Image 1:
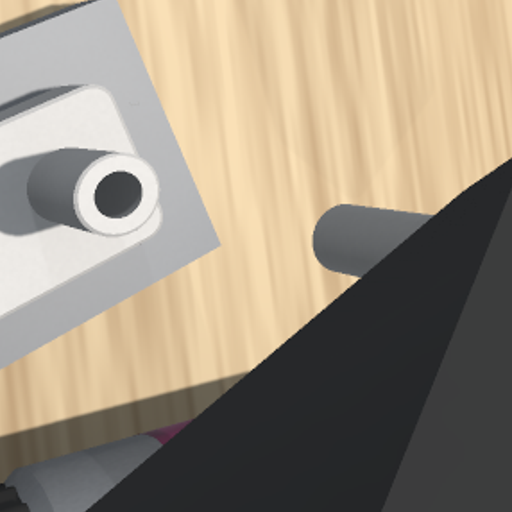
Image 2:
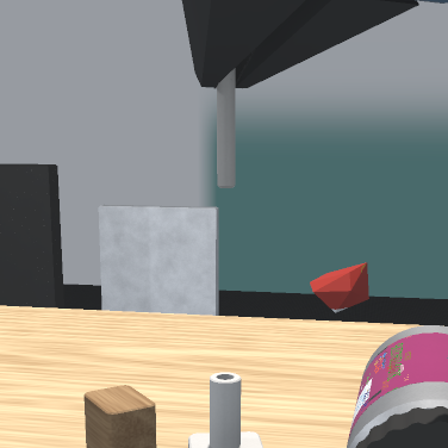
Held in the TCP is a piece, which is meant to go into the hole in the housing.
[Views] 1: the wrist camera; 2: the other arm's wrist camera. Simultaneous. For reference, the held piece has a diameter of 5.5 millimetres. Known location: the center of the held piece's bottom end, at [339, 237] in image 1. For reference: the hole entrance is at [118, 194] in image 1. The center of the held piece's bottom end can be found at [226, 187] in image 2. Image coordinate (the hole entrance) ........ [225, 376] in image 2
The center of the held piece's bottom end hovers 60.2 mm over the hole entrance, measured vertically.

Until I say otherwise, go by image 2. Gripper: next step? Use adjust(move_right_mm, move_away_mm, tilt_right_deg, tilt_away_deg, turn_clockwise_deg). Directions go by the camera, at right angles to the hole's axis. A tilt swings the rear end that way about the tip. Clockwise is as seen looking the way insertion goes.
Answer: adjust(-0.1, 0.1, 0, 0, 0)
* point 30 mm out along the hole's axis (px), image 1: [207, 211]
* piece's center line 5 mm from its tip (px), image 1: [367, 242]
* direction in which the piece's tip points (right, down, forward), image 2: [0.00, 0.97, 0.24]
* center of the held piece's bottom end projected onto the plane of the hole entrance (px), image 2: [225, 376]
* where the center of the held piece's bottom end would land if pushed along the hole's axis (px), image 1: [118, 195]
